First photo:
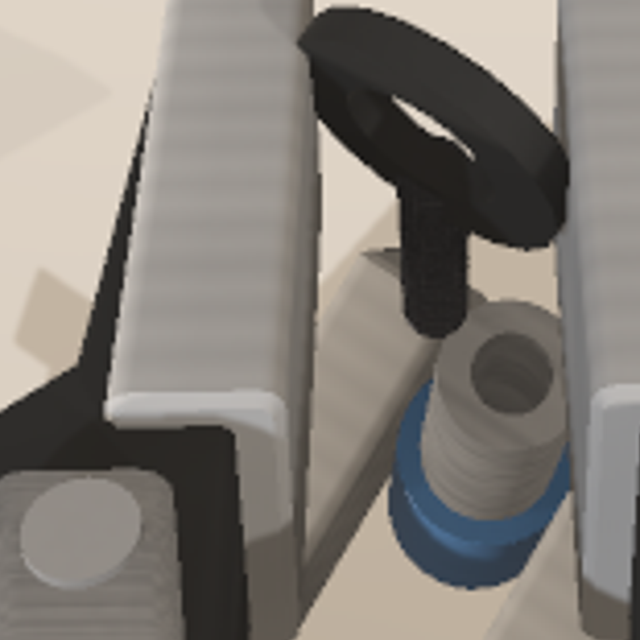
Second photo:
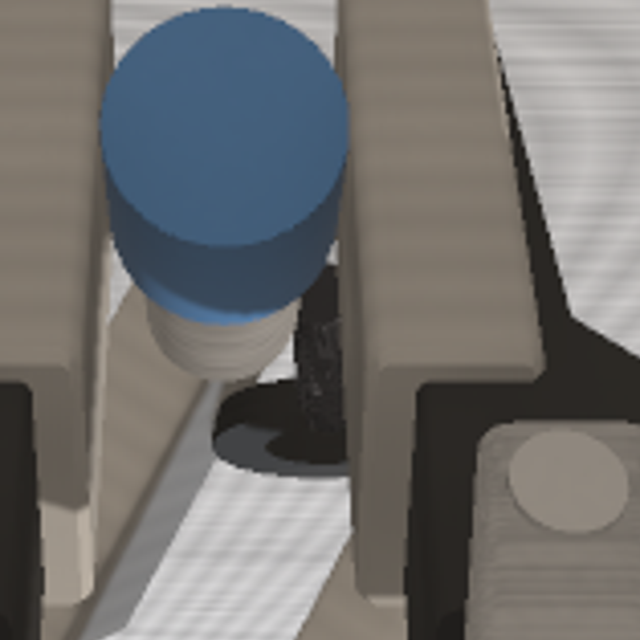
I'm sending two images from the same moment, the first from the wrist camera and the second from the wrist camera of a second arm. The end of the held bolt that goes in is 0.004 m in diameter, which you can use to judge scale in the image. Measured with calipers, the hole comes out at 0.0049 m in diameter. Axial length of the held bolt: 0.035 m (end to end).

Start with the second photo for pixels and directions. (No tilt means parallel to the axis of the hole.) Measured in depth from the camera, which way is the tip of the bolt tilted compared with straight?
Away from the camera
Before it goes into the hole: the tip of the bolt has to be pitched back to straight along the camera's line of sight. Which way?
Toward the lens
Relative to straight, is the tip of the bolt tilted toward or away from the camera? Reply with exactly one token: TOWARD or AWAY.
AWAY
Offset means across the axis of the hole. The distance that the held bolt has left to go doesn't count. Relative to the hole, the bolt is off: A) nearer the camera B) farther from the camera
B
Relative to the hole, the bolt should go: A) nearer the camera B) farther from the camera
A
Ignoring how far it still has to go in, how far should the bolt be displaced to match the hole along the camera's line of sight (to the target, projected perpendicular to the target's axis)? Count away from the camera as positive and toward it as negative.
-1 mm
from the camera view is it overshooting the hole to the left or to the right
to the right
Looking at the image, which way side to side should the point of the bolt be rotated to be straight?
Right
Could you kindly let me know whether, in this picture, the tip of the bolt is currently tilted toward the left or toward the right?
The tip is tilted toward the left.
